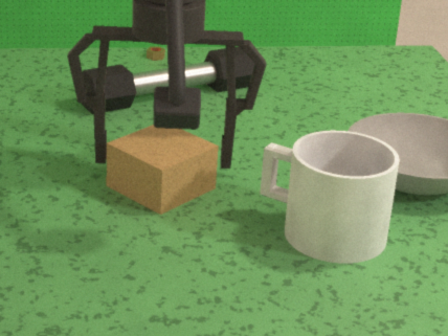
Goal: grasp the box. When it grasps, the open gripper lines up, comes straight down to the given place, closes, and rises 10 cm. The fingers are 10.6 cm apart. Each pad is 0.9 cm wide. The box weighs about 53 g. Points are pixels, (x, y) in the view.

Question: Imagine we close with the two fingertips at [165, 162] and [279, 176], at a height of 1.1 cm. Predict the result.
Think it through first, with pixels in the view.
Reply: Way in: a finger hits the box at [165, 133].
Answer: A finger hits the box on the way in.
